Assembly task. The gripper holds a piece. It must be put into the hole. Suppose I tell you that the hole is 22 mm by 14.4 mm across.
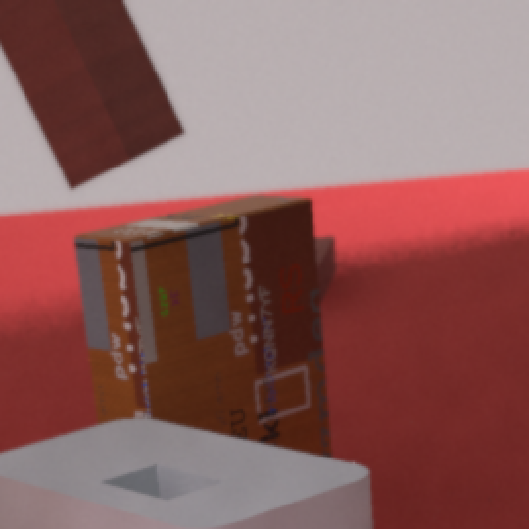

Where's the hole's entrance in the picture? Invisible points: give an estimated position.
(161, 481)
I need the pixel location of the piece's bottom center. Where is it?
(127, 162)
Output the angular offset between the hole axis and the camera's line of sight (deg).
74 deg
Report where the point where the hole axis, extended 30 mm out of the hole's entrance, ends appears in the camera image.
(143, 331)
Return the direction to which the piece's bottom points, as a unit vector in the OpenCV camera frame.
[0.42, 0.86, 0.29]
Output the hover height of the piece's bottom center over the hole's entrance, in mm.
62 mm
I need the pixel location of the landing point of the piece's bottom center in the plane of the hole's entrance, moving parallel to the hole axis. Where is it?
(164, 482)
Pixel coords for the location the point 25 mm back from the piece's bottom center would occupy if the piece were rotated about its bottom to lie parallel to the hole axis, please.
(110, 19)
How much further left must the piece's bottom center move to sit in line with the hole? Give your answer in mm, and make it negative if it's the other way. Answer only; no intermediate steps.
1
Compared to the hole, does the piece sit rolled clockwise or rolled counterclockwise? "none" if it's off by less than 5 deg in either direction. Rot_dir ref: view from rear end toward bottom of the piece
none
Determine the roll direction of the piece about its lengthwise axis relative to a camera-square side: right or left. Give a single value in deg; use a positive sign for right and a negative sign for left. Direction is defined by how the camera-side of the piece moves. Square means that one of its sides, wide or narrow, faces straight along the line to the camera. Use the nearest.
36
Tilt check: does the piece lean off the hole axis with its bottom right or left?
Right
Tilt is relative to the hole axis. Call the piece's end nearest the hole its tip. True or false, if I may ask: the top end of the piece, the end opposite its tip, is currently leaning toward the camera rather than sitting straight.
False
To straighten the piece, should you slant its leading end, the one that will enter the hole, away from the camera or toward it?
away
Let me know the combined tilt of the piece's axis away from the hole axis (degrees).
21 deg
